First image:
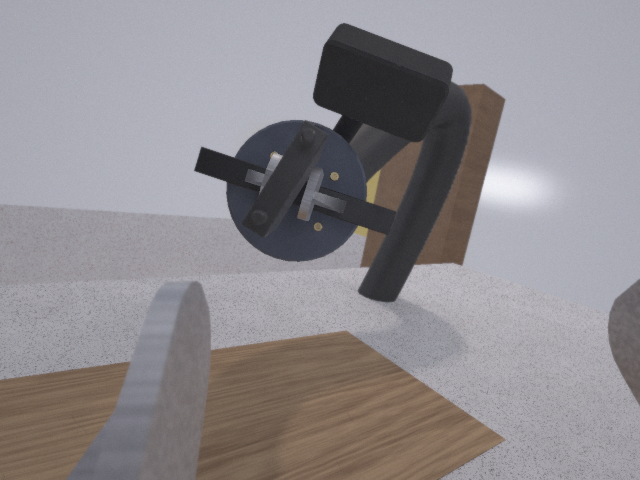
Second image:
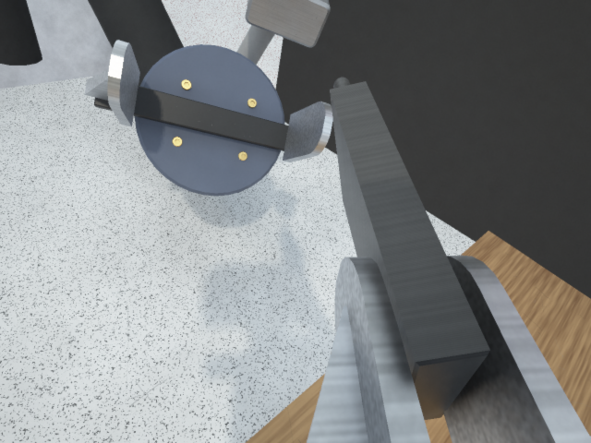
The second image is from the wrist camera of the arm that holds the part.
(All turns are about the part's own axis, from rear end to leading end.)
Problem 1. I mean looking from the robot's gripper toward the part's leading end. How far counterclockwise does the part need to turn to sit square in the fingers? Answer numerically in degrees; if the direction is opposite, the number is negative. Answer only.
-14
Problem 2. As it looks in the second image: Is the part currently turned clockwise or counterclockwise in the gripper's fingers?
counterclockwise
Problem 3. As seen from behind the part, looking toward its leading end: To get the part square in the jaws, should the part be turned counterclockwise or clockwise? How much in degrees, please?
14° clockwise
